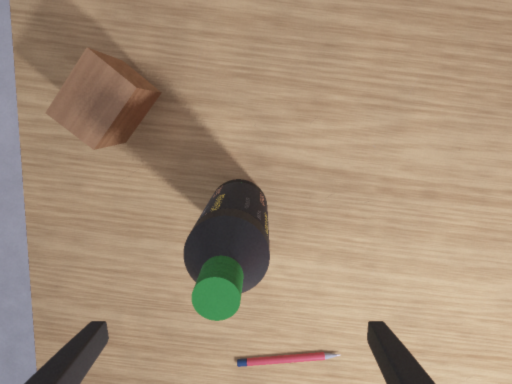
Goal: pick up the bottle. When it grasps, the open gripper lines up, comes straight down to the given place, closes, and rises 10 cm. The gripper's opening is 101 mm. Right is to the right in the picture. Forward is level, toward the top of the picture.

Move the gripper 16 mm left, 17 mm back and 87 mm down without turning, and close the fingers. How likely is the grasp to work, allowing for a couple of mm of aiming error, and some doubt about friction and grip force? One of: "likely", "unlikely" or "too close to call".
likely

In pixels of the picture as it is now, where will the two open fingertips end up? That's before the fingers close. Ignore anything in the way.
(148, 264) and (298, 263)

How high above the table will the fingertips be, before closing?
143 mm
